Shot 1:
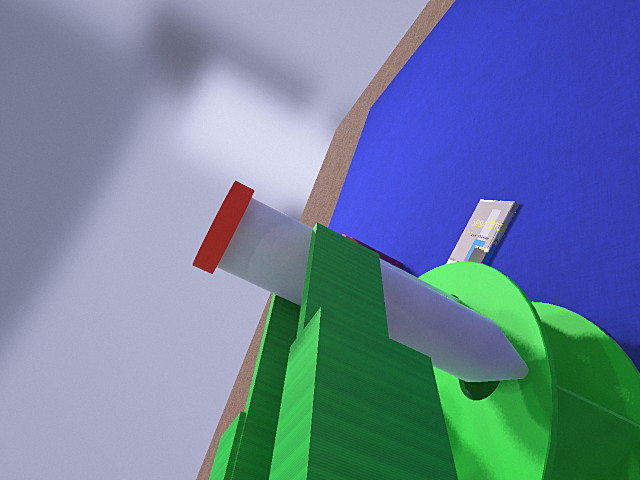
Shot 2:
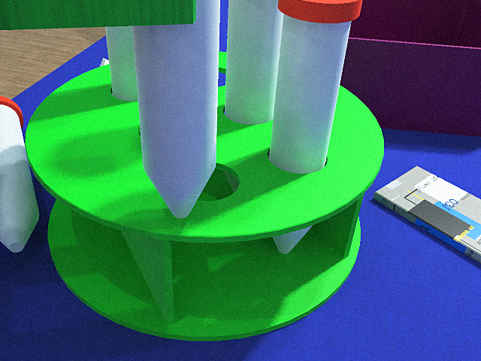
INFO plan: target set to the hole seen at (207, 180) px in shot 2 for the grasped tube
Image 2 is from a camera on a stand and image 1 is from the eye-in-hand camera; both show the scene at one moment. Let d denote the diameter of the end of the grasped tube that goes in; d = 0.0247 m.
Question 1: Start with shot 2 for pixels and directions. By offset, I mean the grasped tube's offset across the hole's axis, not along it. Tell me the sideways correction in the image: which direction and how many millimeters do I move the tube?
Right, 10 mm
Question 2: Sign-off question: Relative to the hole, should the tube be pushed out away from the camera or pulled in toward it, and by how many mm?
Out away from the camera, 20 mm
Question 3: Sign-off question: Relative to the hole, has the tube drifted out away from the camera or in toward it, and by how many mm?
In toward the camera, 20 mm
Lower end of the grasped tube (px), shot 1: (521, 370)
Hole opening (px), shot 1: (479, 369)
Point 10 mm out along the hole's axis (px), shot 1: (461, 361)
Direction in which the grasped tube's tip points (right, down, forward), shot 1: [0.87, 0.44, 0.22]
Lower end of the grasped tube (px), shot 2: (180, 212)
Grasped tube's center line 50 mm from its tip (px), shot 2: (177, 88)
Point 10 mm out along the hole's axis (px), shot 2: (207, 159)
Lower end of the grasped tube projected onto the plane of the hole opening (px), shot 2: (180, 213)
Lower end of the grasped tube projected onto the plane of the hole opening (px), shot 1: (521, 371)
